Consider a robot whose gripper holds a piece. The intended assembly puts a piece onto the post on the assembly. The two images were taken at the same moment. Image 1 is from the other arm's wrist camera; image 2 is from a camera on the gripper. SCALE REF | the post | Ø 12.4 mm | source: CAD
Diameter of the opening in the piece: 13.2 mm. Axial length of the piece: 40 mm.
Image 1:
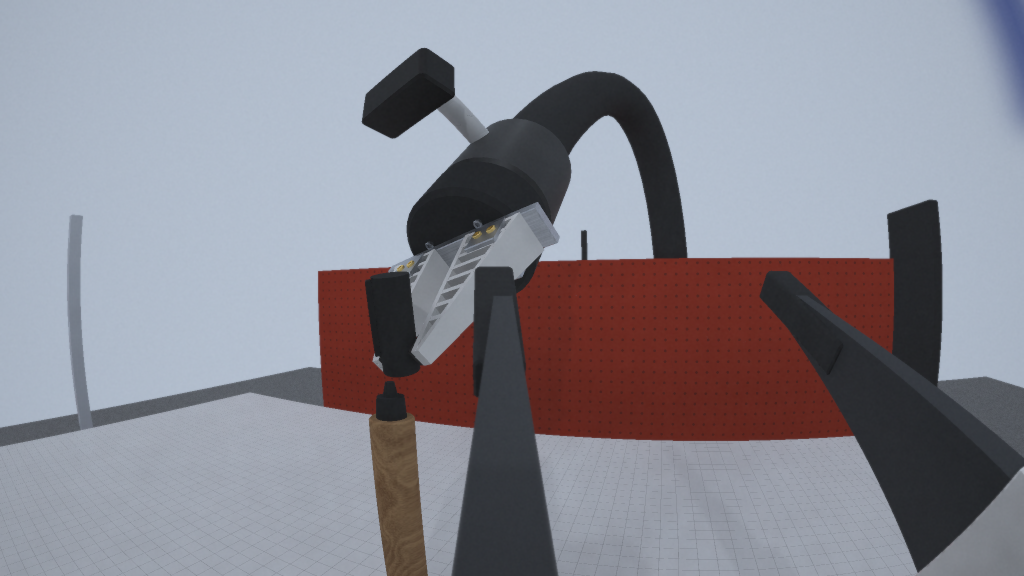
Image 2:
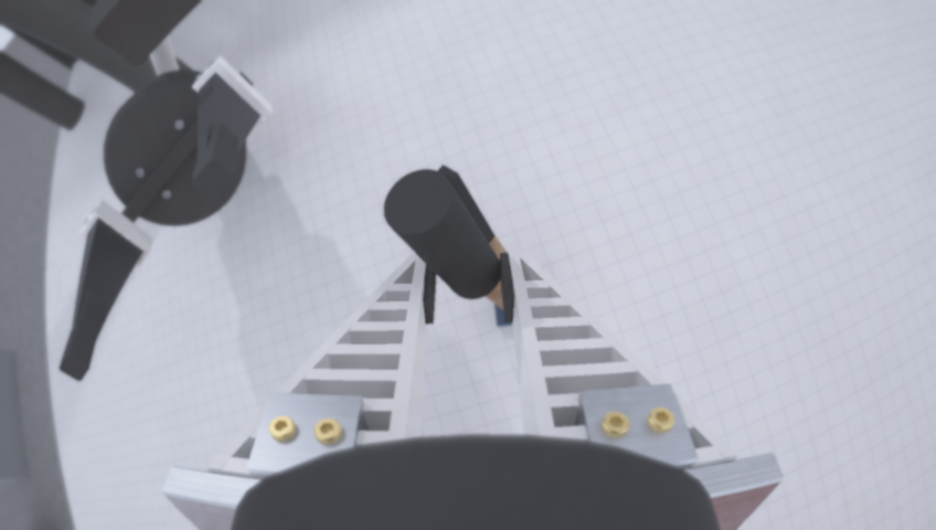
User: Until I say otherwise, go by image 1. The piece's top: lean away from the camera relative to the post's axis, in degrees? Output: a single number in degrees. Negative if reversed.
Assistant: -10
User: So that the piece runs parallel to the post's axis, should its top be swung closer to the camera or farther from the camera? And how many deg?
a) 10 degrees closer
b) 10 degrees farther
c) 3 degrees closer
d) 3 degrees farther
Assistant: b
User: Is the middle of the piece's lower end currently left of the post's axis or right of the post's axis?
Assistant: right
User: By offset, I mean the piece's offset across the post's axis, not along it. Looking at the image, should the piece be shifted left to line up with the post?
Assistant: Yes
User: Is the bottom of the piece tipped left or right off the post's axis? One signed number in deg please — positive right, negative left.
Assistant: 6
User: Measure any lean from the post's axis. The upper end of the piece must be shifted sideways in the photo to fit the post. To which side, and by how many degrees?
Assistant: Right, 6°
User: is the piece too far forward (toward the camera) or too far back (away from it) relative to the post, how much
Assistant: too far back, 11.0 mm
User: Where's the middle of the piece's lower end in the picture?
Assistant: (401, 370)
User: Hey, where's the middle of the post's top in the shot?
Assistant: (389, 381)
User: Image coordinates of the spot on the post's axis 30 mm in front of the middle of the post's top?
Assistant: (386, 304)
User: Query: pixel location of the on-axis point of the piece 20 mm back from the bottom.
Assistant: (395, 324)
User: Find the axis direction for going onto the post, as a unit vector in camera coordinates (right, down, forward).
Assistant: [0.01, 1.00, 0.02]
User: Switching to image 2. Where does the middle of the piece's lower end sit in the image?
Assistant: (474, 273)
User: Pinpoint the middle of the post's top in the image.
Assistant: (458, 238)
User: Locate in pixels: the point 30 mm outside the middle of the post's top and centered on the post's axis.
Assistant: (424, 204)
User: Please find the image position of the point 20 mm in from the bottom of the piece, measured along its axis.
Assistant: (450, 242)
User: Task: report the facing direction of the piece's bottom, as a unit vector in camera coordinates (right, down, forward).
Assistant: [0.31, 0.39, 0.87]
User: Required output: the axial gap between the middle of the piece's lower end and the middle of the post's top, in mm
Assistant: 2.3
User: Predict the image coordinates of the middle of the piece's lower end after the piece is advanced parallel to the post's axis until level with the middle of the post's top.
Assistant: (476, 274)
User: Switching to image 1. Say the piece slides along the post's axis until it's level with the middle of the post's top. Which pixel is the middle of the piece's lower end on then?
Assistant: (402, 376)
